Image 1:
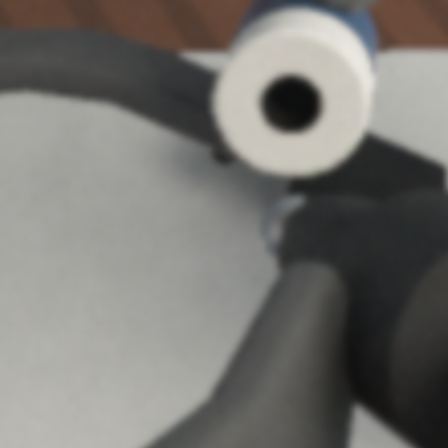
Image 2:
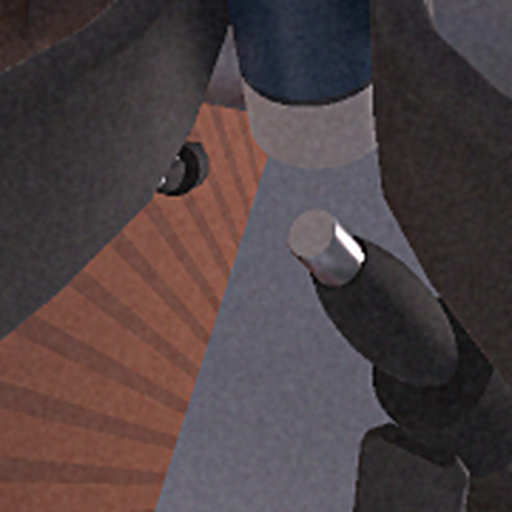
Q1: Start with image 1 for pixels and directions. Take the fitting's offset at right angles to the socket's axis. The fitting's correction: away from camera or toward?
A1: Toward the camera.
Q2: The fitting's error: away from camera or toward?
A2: Away from the camera.
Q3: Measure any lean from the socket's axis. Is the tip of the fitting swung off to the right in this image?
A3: No.
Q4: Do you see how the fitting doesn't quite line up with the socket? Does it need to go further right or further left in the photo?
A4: It needs to go further left.
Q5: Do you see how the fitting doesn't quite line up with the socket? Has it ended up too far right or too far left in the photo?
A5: It's ended up too far right.
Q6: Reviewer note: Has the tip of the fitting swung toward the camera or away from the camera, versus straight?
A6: The tip has swung 14° away from the camera.
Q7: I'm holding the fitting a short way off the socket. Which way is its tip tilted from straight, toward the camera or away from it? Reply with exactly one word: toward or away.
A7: away
